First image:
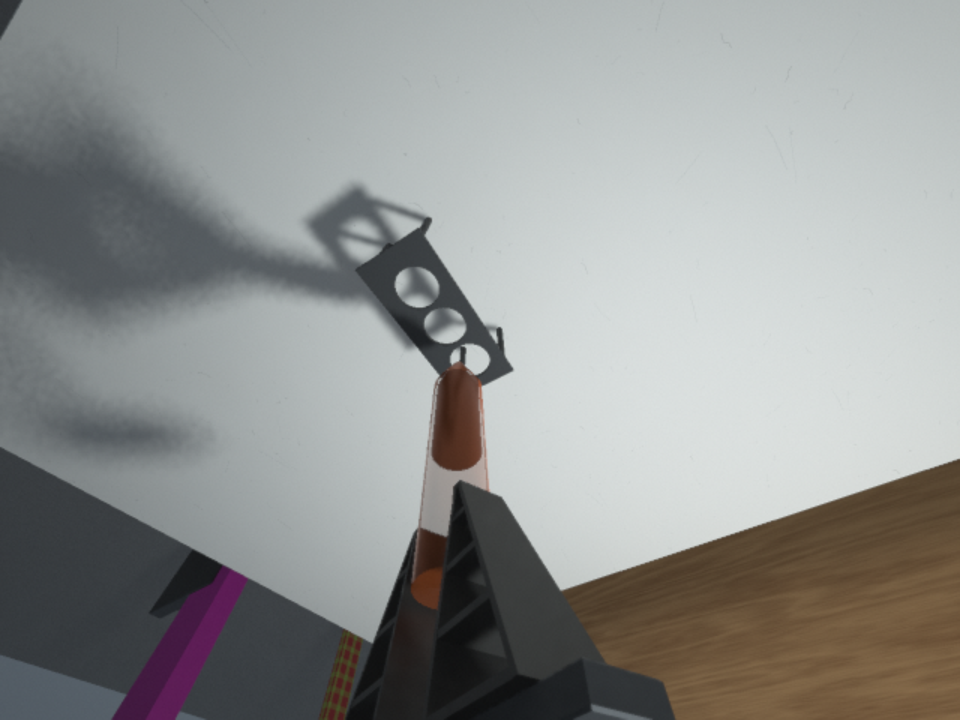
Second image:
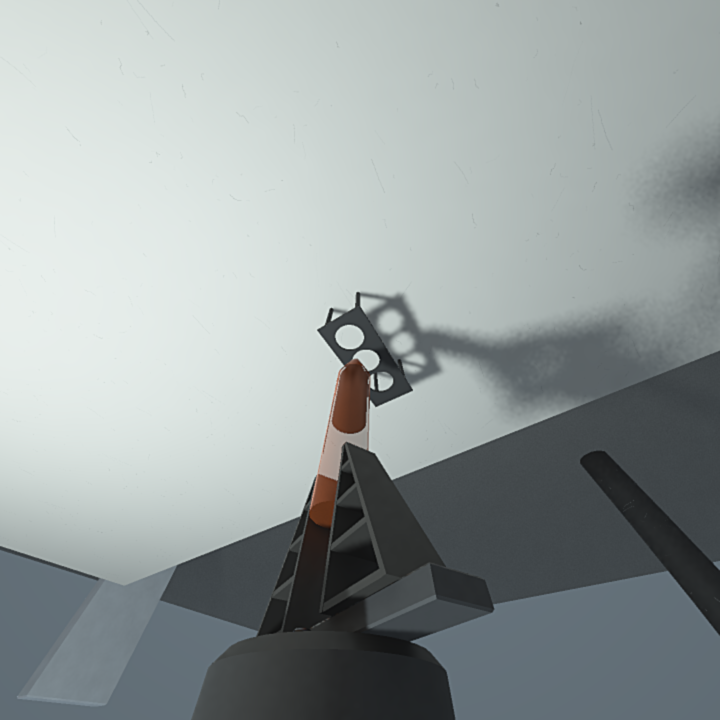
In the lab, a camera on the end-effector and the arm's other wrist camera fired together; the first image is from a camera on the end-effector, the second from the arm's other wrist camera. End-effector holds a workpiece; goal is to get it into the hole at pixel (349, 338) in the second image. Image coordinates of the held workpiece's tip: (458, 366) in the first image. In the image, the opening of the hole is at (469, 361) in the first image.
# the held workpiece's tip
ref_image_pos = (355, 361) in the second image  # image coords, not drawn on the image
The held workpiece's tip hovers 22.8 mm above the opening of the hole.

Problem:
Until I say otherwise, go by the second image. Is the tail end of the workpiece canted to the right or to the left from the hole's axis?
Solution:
left
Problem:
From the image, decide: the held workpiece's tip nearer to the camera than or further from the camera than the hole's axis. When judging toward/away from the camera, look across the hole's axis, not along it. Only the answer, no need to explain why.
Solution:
further
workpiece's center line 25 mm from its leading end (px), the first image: (457, 390)
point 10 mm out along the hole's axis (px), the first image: (469, 369)
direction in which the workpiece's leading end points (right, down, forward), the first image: [-0.04, -0.52, 0.85]
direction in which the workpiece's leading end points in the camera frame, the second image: [0.05, -0.54, 0.84]
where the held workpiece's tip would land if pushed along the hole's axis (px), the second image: (356, 348)
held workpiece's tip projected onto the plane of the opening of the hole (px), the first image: (460, 347)
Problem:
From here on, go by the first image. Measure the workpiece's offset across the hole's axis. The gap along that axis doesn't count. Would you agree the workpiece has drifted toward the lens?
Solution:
Yes
